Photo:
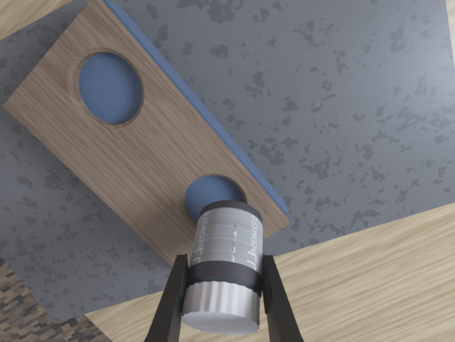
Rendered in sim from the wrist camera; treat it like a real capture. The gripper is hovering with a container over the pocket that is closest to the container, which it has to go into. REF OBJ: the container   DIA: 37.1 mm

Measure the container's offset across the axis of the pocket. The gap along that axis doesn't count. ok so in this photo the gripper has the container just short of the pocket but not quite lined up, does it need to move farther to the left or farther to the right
farther to the left
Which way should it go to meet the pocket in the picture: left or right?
Left
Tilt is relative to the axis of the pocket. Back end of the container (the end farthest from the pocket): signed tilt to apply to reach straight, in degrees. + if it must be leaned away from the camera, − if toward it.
-27°
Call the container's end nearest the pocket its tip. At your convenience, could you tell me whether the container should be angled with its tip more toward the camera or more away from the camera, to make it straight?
Away
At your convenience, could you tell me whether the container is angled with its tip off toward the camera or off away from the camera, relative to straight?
Toward
